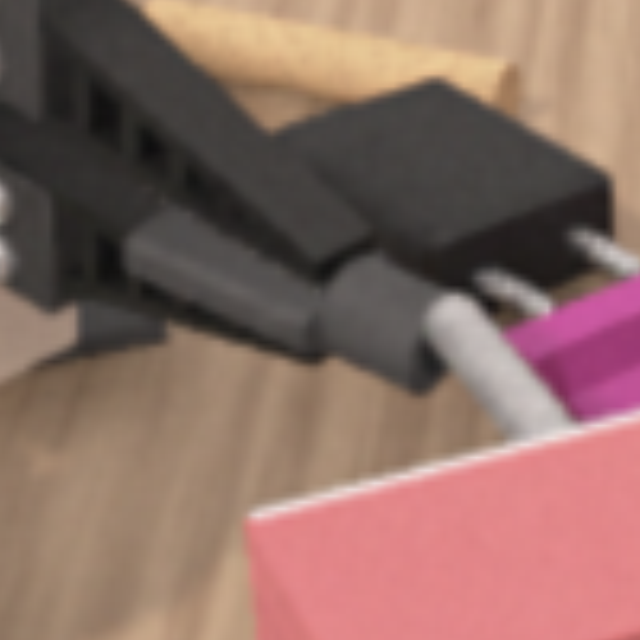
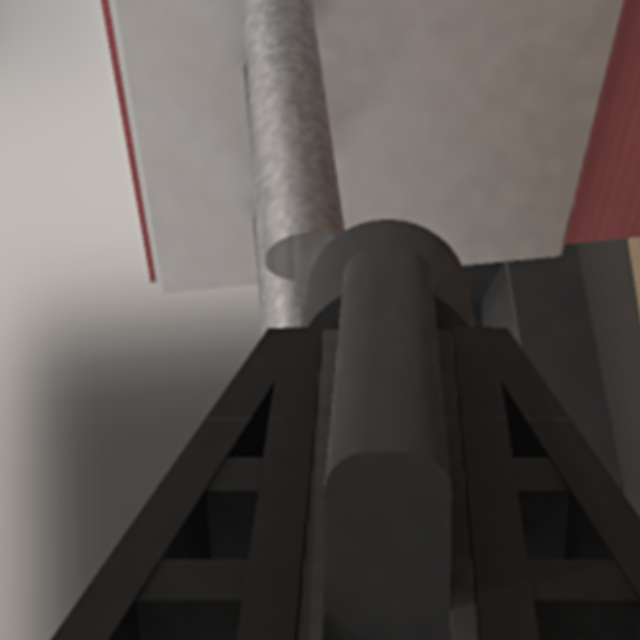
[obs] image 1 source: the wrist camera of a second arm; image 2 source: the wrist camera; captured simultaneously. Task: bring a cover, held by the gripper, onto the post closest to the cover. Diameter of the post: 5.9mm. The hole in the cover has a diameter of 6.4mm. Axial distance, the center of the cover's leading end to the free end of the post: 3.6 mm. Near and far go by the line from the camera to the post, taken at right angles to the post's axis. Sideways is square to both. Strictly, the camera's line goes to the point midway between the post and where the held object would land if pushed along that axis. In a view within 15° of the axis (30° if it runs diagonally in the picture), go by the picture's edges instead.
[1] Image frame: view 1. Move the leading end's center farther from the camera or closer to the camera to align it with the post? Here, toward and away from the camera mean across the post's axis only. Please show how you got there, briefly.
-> View 1: leading end at [440, 348], post at [451, 321]
View 2: leading end at [387, 293], post at [306, 257]
Let g be the gap along the axis, d the offset away from view 1's camera, and s the offset to the right in view 1
s ≈ -2.6 mm
In view 1 it looks -1.5 mm out along the axis: 0.6 g - 0.8 d - 0.01 s = -1.5
In view 2 it looks 3.2 mm out along the axis: 0.82 g + 0.31 d + 0.47 s = 3.2
Solving: g = 3.6 mm, d = 4.6 mm
So: Closer
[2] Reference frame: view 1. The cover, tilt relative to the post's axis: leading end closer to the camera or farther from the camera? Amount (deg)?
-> Farther, 26 degrees
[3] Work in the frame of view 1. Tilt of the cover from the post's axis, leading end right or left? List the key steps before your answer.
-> Leading end at [440, 348]
30 mm back along its center line: [205, 239]
If it were straight, that would be at [339, 220]
The difference has a component of 113.5 px left
At about 9.19 px/mm, that's 113.5 / 9.19 = 12.4 mm
Its back end leans asin(12.4 / 30) = 24° that way, so its leading end points right
So: Right
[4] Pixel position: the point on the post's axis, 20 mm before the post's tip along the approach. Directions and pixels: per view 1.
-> [380, 233]
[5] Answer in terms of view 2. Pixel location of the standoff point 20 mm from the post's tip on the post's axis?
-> [338, 533]
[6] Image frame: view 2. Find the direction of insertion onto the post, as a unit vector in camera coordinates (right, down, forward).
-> [-0.14, -0.73, 0.67]
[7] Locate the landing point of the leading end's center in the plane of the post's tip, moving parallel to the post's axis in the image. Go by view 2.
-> [380, 250]
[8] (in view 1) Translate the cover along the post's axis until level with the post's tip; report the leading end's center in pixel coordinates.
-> [453, 365]
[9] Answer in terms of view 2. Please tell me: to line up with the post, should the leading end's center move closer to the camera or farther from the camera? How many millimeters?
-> Closer, 0.5 mm
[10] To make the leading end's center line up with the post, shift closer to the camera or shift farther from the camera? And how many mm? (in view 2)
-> Closer, 0.5 mm
